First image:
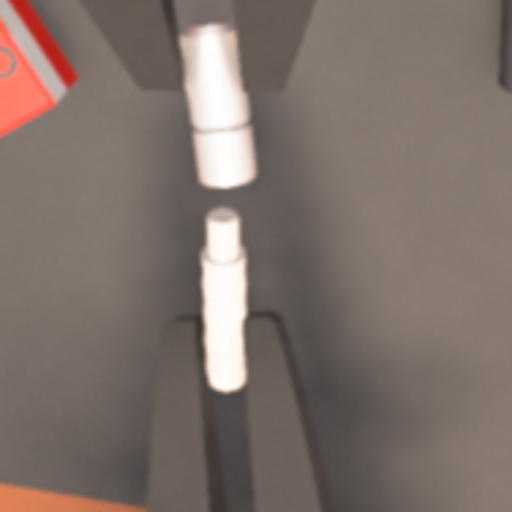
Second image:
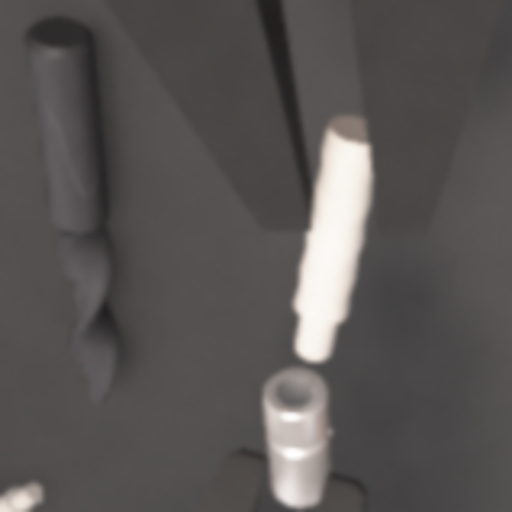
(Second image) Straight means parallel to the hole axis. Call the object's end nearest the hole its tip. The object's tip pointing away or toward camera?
toward

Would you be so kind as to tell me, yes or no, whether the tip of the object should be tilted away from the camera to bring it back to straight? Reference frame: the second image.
Yes

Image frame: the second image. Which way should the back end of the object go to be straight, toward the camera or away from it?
Toward the camera, by 11°.

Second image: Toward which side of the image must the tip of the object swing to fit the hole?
Right

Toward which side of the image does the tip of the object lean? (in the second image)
Left

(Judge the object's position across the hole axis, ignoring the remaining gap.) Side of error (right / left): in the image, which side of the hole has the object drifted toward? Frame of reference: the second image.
Right

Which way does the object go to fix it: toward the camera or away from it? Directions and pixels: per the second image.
Toward the camera, 1.9 mm.

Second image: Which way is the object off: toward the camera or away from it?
Away from the camera, 1.9 mm.
